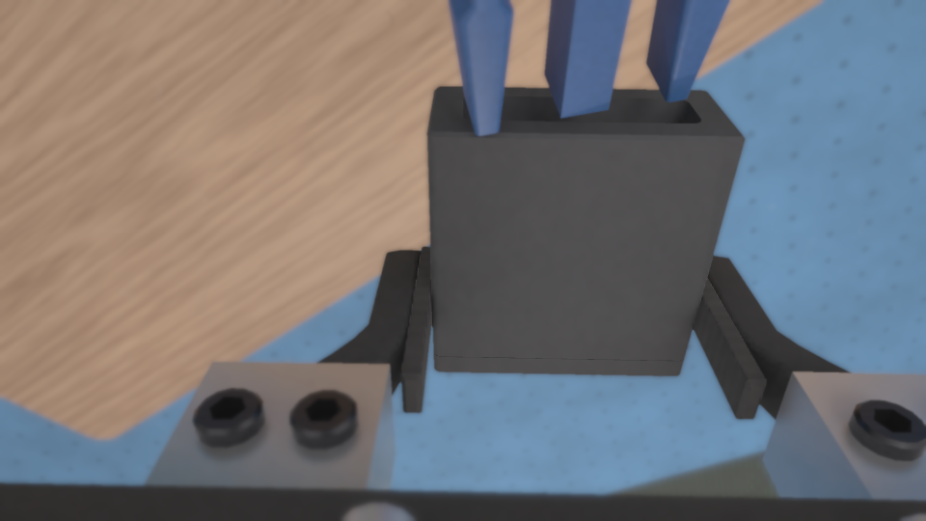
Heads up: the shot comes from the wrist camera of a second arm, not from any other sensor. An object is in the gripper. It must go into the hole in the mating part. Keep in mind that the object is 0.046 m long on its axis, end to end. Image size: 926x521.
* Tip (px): [574, 95]
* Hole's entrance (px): [578, 109]
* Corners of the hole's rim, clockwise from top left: [463, 95], [686, 99], [704, 123], [461, 119]
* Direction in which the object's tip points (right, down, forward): [0.03, 0.52, 0.85]
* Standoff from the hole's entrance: 3 mm
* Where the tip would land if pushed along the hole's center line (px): [572, 119]

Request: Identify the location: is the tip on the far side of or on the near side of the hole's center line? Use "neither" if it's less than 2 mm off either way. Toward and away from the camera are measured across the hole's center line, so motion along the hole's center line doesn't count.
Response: Near side

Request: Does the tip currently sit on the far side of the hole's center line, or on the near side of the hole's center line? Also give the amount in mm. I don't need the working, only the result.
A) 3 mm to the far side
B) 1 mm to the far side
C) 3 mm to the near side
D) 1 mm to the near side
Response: C

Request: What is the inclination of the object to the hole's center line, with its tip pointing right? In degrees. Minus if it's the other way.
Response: -2

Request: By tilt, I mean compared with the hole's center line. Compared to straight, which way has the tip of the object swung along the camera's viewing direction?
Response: Away from the camera

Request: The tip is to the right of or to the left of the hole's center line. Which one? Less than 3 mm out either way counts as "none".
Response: none

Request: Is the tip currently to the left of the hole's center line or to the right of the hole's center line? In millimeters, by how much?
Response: 1 mm left

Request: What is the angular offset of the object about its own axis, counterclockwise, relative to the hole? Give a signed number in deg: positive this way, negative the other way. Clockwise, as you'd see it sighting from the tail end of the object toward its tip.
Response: 12

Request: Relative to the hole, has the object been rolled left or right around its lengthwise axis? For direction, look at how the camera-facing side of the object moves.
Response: Right
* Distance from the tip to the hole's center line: 3 mm
